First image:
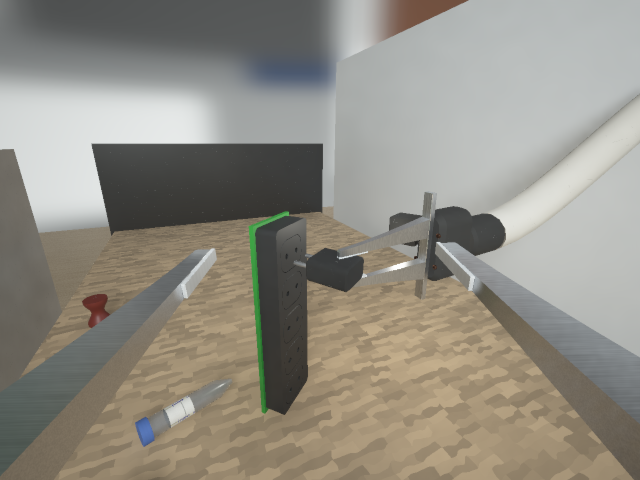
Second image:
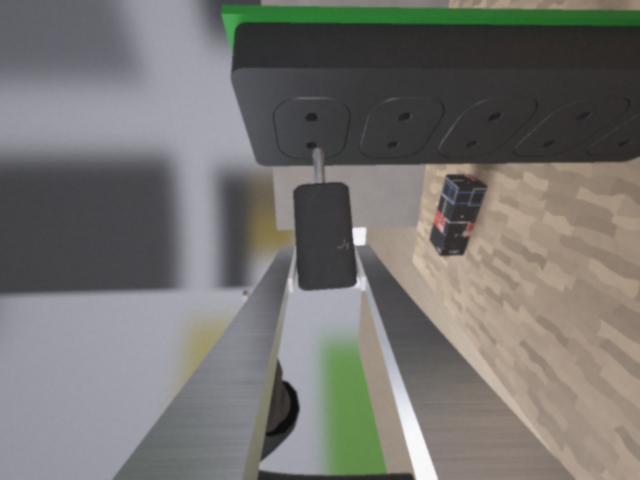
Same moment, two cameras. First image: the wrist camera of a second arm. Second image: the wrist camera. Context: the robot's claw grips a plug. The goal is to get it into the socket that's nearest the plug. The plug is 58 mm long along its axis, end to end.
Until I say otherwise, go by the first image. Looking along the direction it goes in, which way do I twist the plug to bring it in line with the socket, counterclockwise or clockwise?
Twist it 3° clockwise.
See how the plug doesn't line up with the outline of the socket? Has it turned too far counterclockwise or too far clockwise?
counterclockwise
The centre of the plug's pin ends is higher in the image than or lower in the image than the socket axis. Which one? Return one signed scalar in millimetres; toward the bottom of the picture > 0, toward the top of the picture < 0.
4
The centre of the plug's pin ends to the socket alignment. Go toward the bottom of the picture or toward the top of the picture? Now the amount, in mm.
up, 4 mm
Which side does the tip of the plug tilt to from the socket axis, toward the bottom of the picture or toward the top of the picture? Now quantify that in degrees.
up, 5 deg
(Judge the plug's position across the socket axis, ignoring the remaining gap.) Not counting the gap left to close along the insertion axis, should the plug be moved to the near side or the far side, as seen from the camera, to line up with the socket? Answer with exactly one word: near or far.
far
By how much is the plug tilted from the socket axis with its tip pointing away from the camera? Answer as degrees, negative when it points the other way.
6
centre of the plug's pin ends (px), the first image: (300, 258)
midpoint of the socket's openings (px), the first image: (291, 253)
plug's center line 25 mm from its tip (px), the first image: (322, 265)
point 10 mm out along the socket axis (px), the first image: (300, 254)
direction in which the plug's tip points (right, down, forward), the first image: [-0.86, -0.20, 0.48]
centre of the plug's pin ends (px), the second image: (318, 160)
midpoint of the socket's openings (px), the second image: (311, 132)
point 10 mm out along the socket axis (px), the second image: (312, 151)
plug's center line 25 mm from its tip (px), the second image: (322, 212)
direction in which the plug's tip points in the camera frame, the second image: [-0.07, -0.98, 0.19]
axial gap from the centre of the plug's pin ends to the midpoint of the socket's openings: 12 mm
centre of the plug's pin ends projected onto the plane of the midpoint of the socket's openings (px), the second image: (317, 138)
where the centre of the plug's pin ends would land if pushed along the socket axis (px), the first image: (289, 257)
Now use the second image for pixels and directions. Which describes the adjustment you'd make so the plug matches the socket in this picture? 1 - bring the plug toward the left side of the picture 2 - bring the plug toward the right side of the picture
1
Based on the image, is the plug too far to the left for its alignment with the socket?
No
